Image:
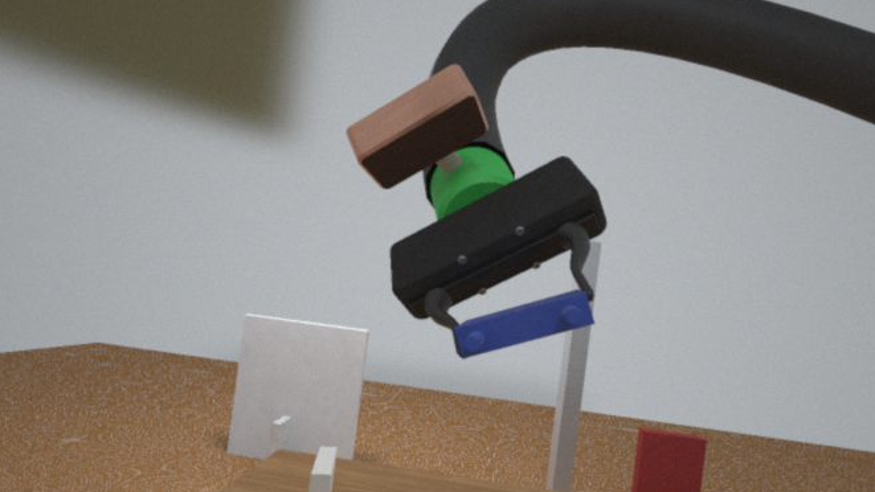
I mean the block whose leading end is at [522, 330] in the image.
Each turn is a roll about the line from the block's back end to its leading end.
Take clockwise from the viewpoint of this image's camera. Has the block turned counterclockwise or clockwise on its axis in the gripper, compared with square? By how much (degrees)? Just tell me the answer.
clockwise, 10°

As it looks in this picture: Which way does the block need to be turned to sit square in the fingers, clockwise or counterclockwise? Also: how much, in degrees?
counterclockwise, 10°
